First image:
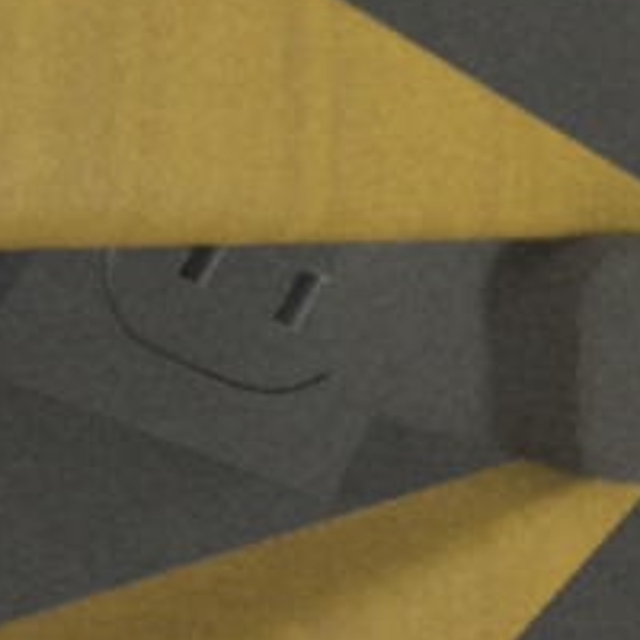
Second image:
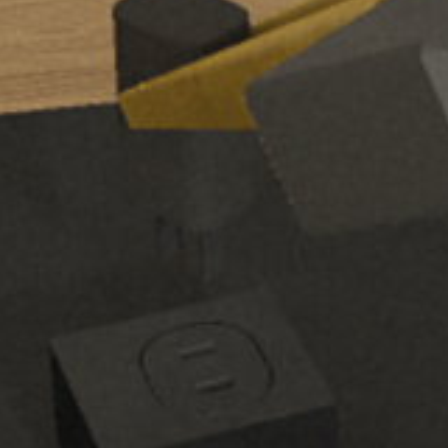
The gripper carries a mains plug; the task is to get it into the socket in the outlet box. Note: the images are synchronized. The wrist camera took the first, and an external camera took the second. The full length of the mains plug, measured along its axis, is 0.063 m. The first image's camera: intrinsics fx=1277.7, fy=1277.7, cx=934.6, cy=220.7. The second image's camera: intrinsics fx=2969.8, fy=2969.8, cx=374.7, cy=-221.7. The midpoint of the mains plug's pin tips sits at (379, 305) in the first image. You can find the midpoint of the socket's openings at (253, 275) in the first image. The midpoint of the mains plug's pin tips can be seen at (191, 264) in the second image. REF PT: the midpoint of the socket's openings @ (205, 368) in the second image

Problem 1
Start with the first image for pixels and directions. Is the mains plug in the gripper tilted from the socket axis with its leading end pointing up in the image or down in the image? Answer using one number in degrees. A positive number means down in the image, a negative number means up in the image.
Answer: -1
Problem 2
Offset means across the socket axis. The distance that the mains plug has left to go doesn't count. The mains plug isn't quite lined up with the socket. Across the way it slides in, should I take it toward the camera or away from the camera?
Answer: toward
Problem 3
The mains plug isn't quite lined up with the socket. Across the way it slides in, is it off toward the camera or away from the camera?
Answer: away
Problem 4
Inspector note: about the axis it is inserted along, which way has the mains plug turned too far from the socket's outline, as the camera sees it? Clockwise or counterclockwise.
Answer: counterclockwise
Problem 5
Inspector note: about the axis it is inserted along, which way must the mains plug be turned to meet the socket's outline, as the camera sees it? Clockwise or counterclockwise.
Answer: clockwise
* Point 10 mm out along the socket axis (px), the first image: (286, 279)
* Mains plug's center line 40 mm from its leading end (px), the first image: (569, 334)
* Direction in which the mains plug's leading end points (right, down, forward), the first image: [-0.75, -0.03, 0.66]
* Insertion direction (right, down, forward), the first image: [-0.75, -0.02, 0.66]
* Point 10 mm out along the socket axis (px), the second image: (203, 330)
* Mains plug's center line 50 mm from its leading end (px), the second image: (182, 63)
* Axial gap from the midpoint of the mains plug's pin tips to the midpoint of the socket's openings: 23.1 mm
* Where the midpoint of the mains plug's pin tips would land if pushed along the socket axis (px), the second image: (196, 353)
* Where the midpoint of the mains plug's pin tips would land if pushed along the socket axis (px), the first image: (296, 294)
